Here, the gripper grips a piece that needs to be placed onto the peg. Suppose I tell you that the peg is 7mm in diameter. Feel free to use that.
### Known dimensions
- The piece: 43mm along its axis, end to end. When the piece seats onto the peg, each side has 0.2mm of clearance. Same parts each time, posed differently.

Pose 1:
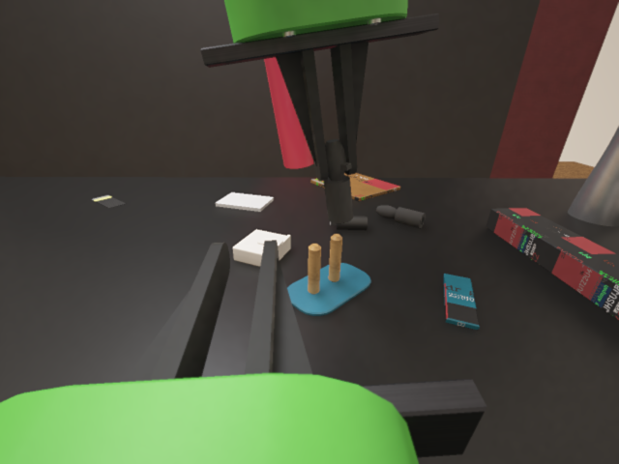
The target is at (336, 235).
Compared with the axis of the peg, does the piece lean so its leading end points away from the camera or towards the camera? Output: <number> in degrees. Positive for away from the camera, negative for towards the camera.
3
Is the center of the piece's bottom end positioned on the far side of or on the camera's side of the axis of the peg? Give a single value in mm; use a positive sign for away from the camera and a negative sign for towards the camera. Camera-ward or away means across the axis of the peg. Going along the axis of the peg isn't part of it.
-1.2
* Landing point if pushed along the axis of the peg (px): (339, 236)

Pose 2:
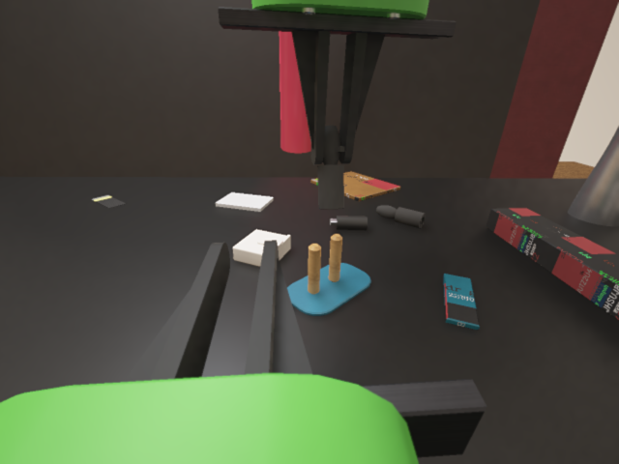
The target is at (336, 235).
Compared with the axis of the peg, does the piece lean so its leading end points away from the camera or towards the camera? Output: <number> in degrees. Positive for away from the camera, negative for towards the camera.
-16
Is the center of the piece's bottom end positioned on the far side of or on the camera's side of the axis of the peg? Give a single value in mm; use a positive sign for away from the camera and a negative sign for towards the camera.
-3.4
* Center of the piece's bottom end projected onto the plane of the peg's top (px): (329, 237)

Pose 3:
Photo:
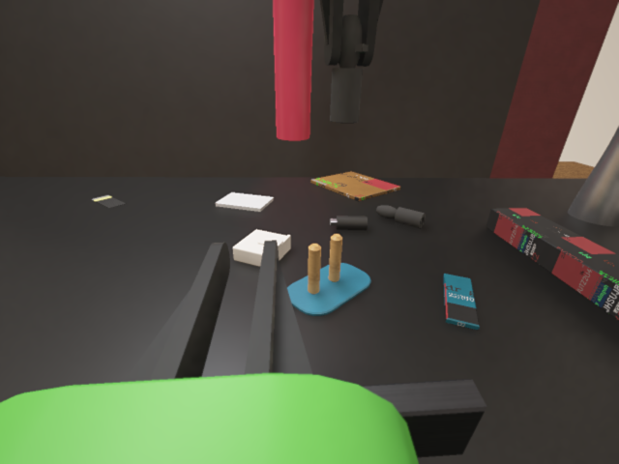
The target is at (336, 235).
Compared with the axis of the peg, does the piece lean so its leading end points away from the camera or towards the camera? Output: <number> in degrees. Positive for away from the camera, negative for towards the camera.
0
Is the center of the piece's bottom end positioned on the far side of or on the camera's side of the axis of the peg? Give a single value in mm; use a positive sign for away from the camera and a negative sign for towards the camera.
0.0
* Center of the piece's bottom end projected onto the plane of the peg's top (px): (336, 235)

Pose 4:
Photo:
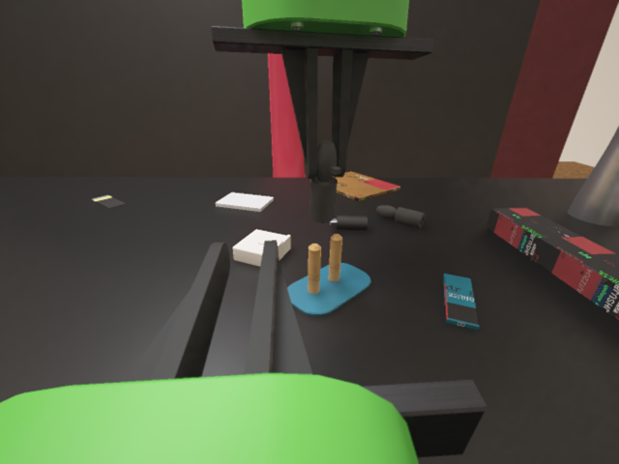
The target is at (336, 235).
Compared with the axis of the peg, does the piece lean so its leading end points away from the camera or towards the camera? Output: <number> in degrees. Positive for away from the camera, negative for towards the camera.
7
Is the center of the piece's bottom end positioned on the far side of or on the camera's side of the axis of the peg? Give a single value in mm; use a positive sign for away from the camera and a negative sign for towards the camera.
2.0
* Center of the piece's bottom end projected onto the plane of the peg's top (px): (320, 233)

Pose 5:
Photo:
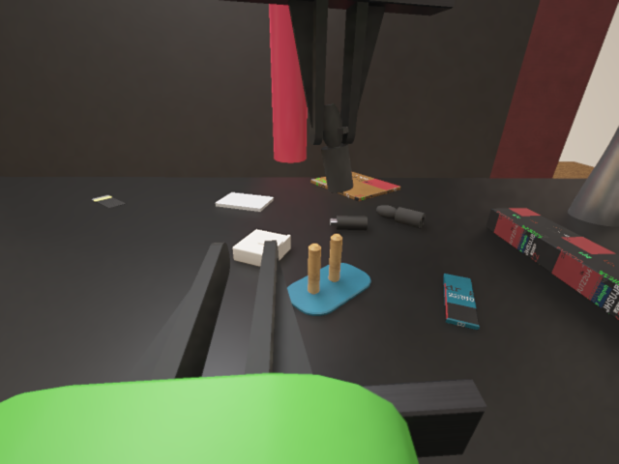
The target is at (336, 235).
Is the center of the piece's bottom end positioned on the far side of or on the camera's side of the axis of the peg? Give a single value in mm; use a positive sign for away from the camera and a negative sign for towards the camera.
1.4
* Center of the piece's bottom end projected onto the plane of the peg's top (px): (337, 234)
